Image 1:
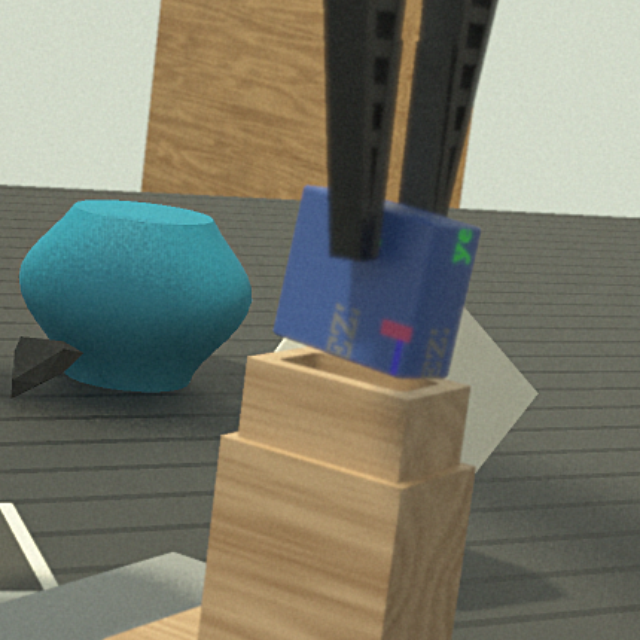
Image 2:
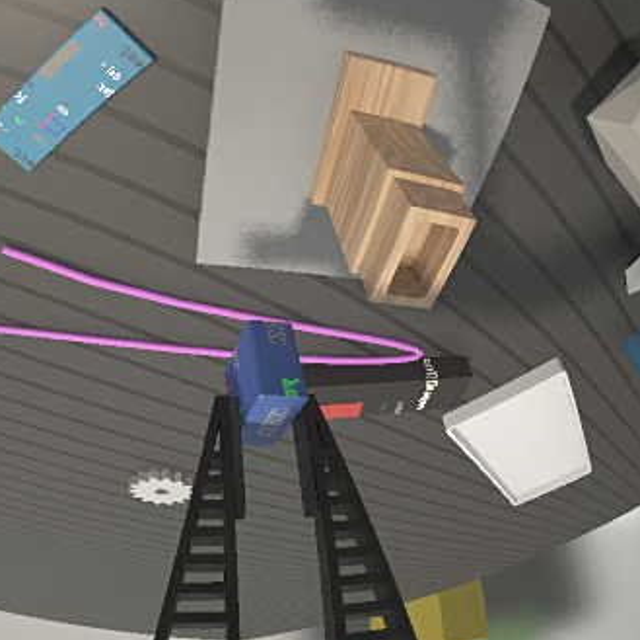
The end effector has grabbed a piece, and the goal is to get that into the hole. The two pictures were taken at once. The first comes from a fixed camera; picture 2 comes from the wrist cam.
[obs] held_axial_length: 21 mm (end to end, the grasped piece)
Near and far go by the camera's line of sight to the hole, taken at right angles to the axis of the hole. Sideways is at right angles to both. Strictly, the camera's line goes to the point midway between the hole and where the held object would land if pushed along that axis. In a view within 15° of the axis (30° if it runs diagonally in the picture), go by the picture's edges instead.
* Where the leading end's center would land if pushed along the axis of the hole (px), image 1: (348, 441)

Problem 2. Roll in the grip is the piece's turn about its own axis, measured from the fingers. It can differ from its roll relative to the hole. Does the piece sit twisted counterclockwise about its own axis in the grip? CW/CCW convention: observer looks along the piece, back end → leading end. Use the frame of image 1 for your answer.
No
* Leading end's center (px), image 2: (256, 350)

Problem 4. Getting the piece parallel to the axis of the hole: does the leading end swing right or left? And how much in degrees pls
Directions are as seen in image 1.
Right, 5°

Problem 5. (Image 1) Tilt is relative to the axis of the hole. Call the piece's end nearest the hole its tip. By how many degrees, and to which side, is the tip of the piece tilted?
5° to the left
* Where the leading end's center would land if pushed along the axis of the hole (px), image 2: (253, 315)
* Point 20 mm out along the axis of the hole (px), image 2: (447, 318)

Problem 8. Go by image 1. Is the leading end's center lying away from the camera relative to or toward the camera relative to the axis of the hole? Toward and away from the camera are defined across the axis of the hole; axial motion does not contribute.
Toward

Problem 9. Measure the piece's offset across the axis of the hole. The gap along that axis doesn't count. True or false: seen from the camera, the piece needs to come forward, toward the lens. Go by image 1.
False
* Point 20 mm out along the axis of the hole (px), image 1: (374, 251)
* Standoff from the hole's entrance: 12.3 mm
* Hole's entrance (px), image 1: (359, 371)
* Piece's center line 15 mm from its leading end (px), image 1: (382, 250)
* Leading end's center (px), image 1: (359, 355)
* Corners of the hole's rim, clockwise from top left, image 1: (275, 359), (319, 351), (443, 383), (401, 392)
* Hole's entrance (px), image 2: (422, 262)
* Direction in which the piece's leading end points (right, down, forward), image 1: [-0.22, 0.96, 0.15]

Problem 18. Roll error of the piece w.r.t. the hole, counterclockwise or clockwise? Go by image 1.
Clockwise

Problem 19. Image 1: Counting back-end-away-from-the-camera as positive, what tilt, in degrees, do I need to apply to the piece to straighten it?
-2 degrees

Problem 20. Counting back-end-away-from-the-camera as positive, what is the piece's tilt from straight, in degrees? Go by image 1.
2 degrees

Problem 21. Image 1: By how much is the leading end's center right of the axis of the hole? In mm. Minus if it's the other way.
-0.3
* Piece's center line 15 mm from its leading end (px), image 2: (264, 400)

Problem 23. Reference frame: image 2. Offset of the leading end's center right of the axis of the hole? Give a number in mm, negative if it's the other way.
-47.8

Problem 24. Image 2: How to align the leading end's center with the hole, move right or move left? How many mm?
Right, 47.8 mm

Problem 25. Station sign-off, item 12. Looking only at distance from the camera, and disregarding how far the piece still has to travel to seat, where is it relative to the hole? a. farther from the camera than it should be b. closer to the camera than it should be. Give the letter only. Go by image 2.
a

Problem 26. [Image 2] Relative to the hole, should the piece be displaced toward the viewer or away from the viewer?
Toward the viewer
